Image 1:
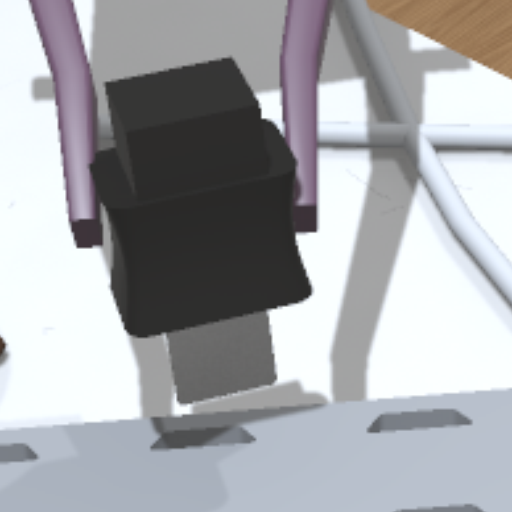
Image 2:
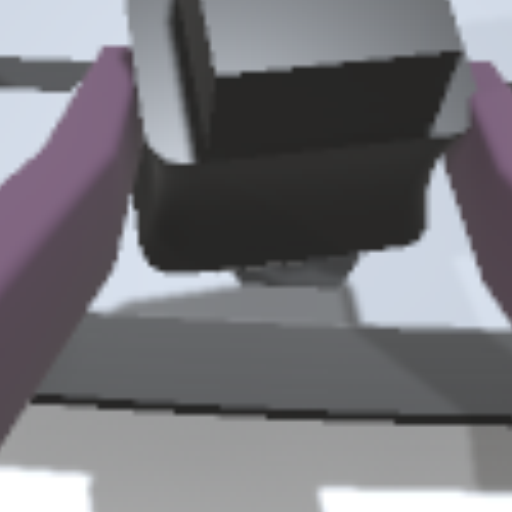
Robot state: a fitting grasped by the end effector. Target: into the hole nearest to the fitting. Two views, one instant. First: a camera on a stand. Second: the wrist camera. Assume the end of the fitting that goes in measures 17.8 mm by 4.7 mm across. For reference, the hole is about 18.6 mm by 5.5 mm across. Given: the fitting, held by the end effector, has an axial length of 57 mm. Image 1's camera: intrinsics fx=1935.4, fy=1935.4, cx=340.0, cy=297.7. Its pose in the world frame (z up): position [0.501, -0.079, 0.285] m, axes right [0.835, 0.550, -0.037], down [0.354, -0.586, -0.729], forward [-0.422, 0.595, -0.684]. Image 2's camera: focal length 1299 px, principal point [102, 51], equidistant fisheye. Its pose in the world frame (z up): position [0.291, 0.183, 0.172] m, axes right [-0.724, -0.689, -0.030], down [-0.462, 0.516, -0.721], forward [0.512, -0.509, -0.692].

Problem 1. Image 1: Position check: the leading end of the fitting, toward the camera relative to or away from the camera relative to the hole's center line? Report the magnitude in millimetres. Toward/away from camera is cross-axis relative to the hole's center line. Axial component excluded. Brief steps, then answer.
Image 1: tip at [225, 388], hole at [203, 437]
Image 2: tip at [256, 251], hole at [289, 267]
Let g be the gap along the axis, d the offset away from image 1's camera, and s the offset to the right in image 1
s ≈ 4.8 mm
In image 1 it looks 8.1 mm out along the axis: 0.82 g + 0.57 d = 8.1
In image 2 it looks 1.3 mm out along the axis: 0.43 g - 0.89 d - 0.17 s = 1.3
Solving: g = 8.6 mm, d = 1.8 mm
=> 1.8 mm away
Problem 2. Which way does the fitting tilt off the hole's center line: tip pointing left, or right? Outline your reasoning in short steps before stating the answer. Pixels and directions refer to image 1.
Tip at [225, 388]
50 mm back along its center line: [186, 131]
If it were straight, that would be at [199, 130]
The difference has a component of 13.6 px left
At about 6.24 px/mm, that's 13.6 / 6.24 = 2.2 mm
Its rear end leans asin(2.2 / 50) = 3° that way, so its tip points right
=> right
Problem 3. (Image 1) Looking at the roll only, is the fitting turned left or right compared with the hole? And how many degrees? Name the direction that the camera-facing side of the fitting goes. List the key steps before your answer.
Across its tip, its midline runs from [180, 398] to [270, 377]
Matched to the hole, that would run from [179, 393] to [271, 382]
So it's rolled about 12° right
=> 12° right
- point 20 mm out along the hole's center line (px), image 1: [192, 341]
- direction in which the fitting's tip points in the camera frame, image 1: [0.10, 0.85, 0.52]
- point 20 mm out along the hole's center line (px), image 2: [302, 195]
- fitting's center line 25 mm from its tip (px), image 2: [279, 151]
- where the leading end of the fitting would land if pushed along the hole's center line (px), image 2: [253, 279]
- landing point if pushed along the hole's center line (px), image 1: [229, 428]
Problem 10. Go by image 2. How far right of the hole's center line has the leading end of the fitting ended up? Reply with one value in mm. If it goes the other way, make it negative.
-4.5
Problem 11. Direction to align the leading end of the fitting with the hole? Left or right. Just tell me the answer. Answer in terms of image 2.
right
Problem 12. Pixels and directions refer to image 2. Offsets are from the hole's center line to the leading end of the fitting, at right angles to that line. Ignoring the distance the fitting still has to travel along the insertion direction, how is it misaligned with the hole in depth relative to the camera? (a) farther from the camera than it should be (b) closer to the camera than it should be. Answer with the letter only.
b
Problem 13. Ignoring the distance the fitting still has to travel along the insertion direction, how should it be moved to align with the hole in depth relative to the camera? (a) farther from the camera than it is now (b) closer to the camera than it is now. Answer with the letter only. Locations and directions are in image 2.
a
